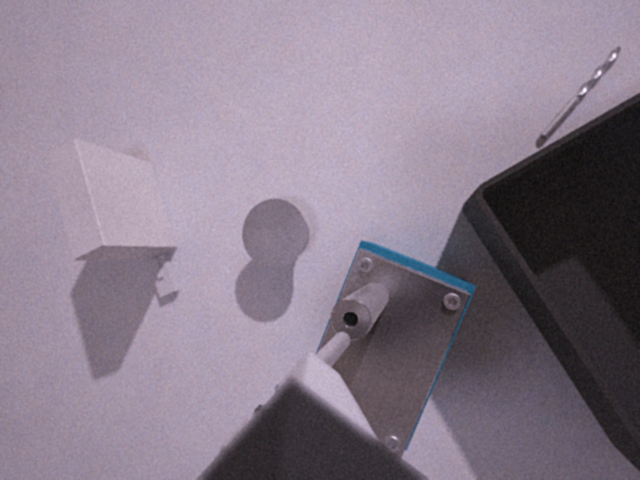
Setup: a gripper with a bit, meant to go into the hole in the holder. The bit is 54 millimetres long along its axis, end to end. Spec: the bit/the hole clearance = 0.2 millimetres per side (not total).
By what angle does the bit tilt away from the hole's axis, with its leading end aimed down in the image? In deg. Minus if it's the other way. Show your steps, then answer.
Leading end at [342, 339]
10 mm back along its center line: [332, 351]
If it were straight, that would be at [333, 350]
The difference has a component of 0.9 px down in the image
At about 4.53 px/mm, that's 0.9 / 4.53 = 0.2 mm
Its back end leans asin(0.2 / 10) = 1° that way, so its leading end points up in the image
So: -1

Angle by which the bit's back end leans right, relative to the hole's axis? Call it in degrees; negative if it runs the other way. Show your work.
Leading end at [342, 339]
10 mm back along its center line: [332, 351]
If it were straight, that would be at [333, 350]
The difference has a component of 0.8 px left
At about 4.37 px/mm, that's 0.8 / 4.37 = 0.2 mm
Its back end leans asin(0.2 / 10) = 1° that way, so its leading end points right
So: -1

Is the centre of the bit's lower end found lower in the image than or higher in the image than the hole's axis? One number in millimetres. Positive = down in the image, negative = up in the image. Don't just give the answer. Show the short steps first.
Leading end at [342, 339], hole at [350, 319]
Gap along the axis ≈ 10.8 mm
Pushed straight in, it lands at [350, 330]
Its miss has a component of 11.1 px down in the image
Scale that way ≈ 3.62 px/mm
Offset = 11.1 / 3.62 = 3.1 mm
So: 3.1
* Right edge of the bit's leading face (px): [349, 340]
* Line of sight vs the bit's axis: 20 degrees
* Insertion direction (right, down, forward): [0.28, 0.04, 0.96]
